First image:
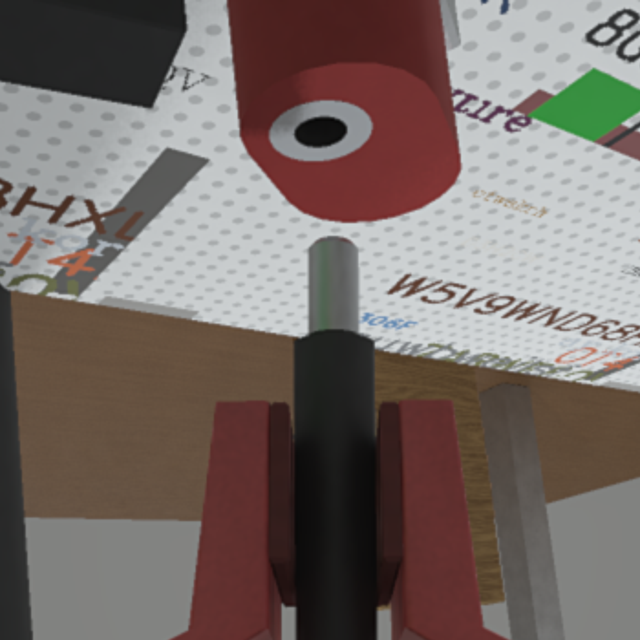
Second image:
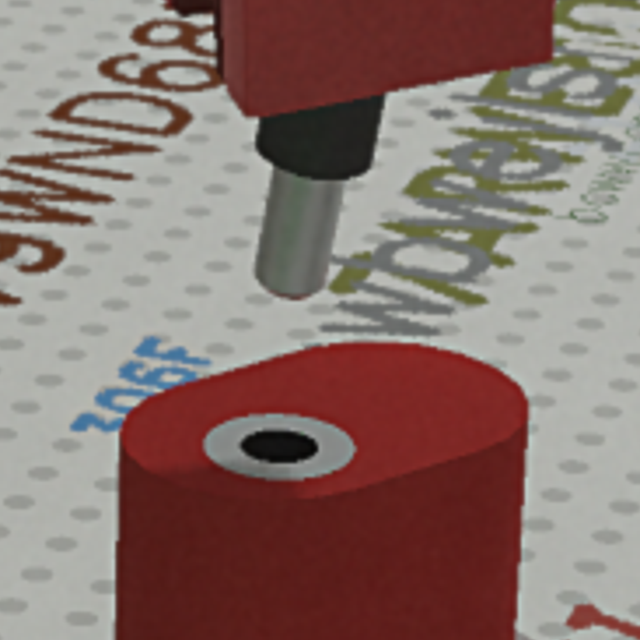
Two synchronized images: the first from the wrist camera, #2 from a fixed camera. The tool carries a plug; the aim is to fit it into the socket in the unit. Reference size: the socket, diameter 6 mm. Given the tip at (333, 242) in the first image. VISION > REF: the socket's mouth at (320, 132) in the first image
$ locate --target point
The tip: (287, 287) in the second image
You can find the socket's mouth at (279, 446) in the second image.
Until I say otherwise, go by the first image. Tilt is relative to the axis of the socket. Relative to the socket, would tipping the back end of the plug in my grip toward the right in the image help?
Yes
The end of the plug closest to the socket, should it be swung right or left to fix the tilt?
It should be swung left.
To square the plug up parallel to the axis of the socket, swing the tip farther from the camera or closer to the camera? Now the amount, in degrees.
6 degrees farther
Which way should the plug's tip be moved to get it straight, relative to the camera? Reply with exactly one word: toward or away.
away
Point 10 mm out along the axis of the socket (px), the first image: (330, 216)
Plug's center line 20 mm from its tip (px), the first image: (334, 426)
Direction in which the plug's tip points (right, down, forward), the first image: [-0.01, -1.00, 0.03]
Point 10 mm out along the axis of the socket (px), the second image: (283, 323)
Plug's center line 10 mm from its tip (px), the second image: (311, 165)
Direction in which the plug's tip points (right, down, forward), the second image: [-0.15, 0.87, 0.46]
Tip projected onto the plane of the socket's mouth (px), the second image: (281, 446)
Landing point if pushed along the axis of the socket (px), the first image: (320, 132)
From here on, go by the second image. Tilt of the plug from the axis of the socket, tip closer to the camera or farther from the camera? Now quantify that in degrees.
3 degrees farther
